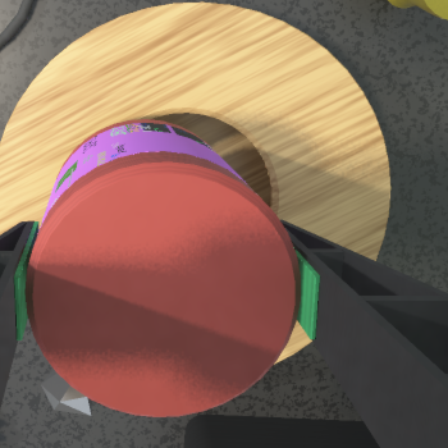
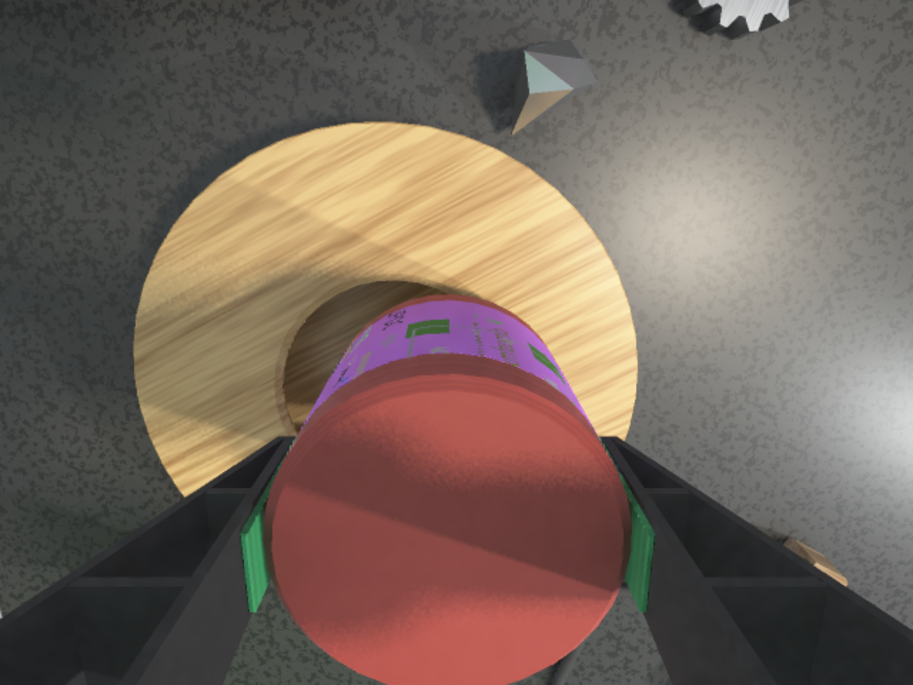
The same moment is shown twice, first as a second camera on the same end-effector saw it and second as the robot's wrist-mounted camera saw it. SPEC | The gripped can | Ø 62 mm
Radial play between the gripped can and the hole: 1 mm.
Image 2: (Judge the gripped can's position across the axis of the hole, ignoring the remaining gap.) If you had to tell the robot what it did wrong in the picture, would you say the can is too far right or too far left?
I'd say it's too far right.

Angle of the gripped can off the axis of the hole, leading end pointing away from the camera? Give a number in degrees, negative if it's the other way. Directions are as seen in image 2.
0
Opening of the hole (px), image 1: (182, 202)
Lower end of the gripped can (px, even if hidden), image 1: (142, 207)
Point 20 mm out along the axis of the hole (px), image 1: (192, 222)
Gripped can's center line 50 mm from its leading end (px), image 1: (157, 273)
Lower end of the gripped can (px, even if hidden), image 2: (447, 404)
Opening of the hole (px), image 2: (395, 393)
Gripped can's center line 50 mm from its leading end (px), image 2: (447, 510)
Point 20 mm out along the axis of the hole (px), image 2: (388, 423)
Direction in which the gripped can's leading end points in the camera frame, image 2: [0.00, -0.27, 0.96]
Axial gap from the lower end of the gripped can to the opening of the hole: 7.0 mm
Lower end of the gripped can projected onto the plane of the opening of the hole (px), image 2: (447, 395)
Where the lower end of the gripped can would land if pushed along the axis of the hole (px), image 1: (140, 201)
